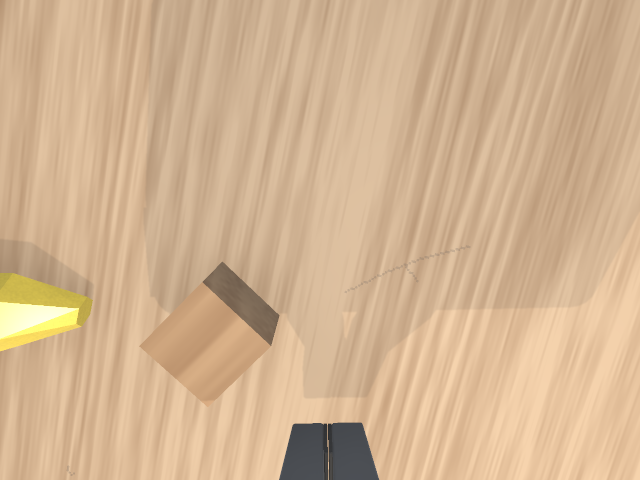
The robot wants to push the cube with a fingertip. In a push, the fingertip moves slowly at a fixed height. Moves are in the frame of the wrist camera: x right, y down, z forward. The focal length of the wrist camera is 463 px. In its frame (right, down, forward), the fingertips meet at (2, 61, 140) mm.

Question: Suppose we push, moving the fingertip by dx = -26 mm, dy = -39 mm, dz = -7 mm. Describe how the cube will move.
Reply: It slides, and turns counterclockwise by about 35° (seen from above).

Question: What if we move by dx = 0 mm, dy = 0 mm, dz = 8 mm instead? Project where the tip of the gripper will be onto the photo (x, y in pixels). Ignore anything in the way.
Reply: (327, 429)

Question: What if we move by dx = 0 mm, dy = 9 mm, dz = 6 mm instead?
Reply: (327, 462)
